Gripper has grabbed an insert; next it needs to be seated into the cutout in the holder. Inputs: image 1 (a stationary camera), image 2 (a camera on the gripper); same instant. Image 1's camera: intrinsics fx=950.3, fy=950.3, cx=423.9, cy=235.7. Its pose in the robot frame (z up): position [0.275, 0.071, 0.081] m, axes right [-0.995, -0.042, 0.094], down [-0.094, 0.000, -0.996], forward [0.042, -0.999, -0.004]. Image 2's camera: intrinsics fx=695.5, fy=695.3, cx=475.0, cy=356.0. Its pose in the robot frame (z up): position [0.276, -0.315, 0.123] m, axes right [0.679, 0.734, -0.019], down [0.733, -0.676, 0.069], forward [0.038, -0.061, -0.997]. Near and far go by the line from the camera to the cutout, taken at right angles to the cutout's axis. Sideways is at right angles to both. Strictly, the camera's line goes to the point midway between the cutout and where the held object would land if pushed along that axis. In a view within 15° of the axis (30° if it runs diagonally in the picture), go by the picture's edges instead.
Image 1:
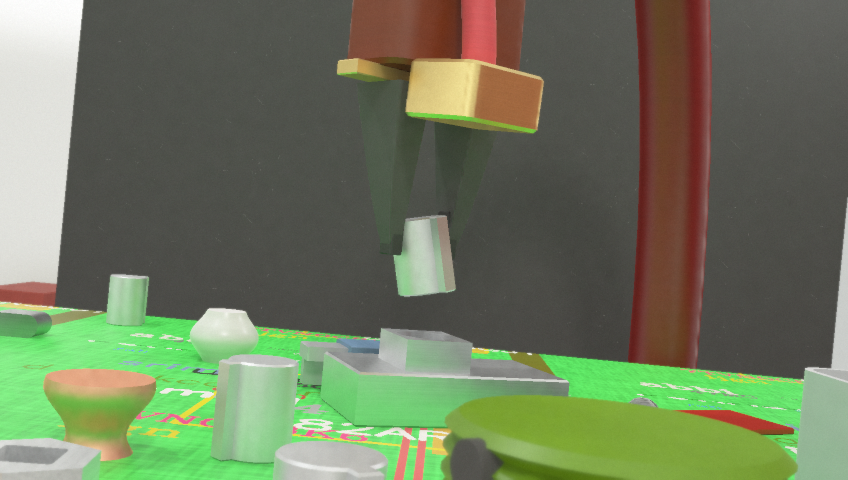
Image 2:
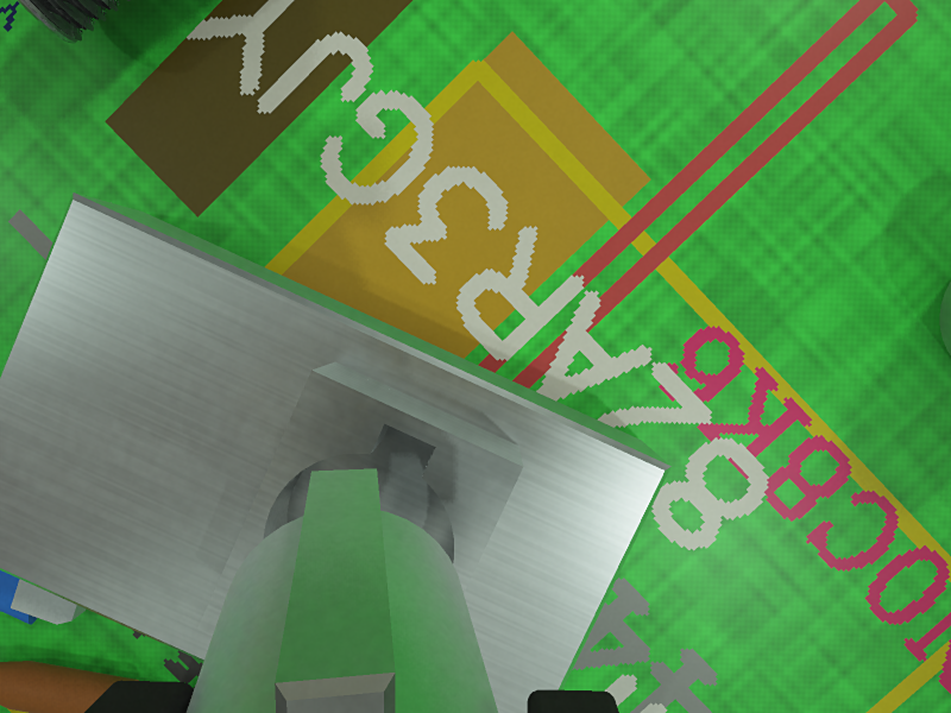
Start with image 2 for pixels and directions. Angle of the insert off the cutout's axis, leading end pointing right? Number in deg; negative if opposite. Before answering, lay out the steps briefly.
Leading end at (347, 615)
10 mm back along its center line: (345, 677)
If it were straight, that would be at (323, 665)
The difference has a component of 25.3 px right
At about 11.47 px/mm, that's 25.3 / 11.47 = 2.2 mm
Its back end leans asin(2.2 / 10) = 13° that way, so its leading end points left
Answer: -13
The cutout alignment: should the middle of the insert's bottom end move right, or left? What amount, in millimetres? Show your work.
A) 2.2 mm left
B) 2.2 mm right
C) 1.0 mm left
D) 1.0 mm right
Leading end at (347, 615), cutout at (358, 548)
Gap along the axis ≈ 19.1 mm
Pushed straight in, it lands at (377, 549)
Its miss has a component of 17.3 px right
Scale that way ≈ 7.77 px/mm
Offset = 17.3 / 7.77 = 2.2 mm
Answer: A
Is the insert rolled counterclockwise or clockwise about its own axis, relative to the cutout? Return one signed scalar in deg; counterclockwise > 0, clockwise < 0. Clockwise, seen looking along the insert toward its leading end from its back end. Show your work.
Across its leading end, its midline runs from (231, 623) to (456, 607)
Matched to the cutout, that would run from (240, 580) to (446, 647)
So it's rolled about 24° counterclockwise
Answer: 24
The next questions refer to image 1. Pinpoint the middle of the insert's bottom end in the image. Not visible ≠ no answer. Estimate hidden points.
(425, 292)
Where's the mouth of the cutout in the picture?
(425, 335)
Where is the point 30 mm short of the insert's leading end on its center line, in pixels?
(417, 224)
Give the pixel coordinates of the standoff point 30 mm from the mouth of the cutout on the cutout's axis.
(432, 267)
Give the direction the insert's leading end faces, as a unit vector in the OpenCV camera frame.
[0.12, 0.99, 0.05]
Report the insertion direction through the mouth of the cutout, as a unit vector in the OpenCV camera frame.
[-0.09, 1.00, 0.00]
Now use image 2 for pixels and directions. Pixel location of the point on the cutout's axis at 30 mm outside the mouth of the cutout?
(293, 668)
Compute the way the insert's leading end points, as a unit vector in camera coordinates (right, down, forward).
[-0.17, -0.19, 0.97]
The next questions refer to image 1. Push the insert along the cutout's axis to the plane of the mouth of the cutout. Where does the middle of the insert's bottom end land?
(421, 335)
